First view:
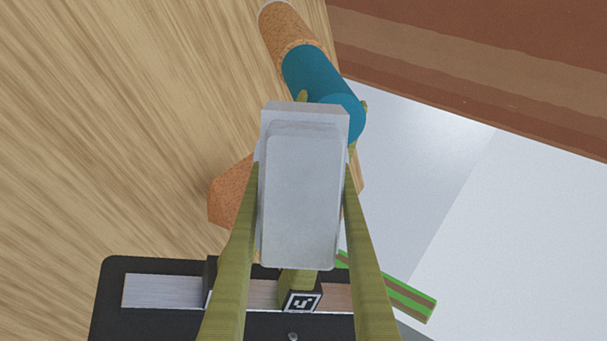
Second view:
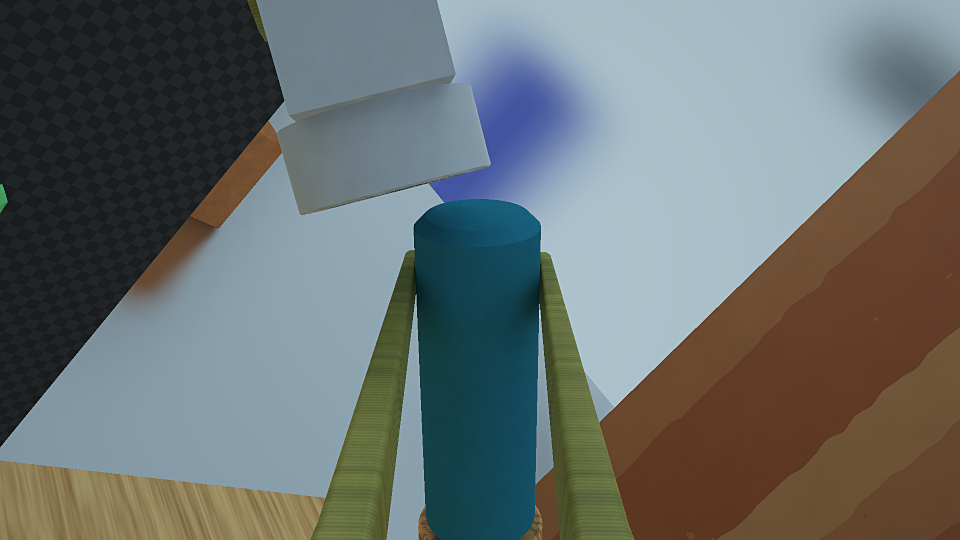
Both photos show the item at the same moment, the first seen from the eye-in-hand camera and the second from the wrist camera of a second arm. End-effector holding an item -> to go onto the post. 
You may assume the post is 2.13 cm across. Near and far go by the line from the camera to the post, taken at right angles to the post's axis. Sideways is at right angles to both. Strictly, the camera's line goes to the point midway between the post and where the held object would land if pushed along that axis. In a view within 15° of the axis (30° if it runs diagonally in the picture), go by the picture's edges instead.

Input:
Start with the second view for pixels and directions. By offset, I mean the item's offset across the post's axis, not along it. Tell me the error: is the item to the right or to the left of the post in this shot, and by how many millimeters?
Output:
To the left, 12.6 millimeters
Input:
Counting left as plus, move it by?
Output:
-12.6 mm
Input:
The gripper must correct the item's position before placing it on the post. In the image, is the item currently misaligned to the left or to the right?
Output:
To the left
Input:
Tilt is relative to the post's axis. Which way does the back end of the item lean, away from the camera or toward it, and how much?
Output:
Away from the camera, 16 degrees.
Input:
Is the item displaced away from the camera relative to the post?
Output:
No
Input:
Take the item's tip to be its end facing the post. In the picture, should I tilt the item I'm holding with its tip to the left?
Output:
Yes
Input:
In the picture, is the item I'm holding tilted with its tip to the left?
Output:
No
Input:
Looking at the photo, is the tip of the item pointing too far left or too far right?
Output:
It's pointing too far right.
